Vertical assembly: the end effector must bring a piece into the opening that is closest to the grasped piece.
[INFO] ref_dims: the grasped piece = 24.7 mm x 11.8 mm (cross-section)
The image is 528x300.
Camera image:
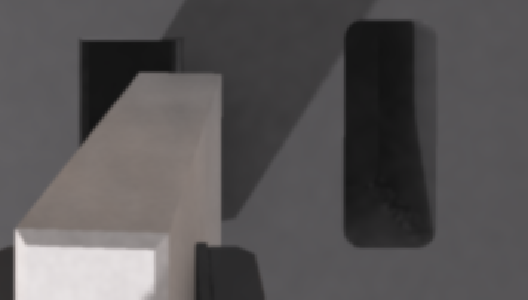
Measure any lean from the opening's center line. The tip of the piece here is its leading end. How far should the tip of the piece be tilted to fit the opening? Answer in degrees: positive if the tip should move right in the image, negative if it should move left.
-7°
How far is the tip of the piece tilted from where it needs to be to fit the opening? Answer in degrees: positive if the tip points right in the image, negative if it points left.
+7°
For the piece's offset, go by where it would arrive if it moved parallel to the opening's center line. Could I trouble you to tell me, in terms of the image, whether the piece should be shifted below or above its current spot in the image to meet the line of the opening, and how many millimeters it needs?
Above, 3.2 mm
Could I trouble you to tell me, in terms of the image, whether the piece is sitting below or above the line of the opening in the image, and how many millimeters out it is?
Below, 3.2 mm
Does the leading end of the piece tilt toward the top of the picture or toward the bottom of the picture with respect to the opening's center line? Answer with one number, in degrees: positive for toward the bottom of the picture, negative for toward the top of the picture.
-1
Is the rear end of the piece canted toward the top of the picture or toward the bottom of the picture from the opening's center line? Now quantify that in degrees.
down, 1°
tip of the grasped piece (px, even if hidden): (180, 156)
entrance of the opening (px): (131, 134)
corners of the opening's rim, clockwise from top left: (81, 40), (181, 40), (181, 227), (81, 227)
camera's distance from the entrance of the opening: 18.7 cm
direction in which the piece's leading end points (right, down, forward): [0.12, -0.04, 0.99]
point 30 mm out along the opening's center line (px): (133, 176)
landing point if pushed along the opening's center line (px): (180, 155)
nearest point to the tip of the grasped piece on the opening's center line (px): (131, 135)
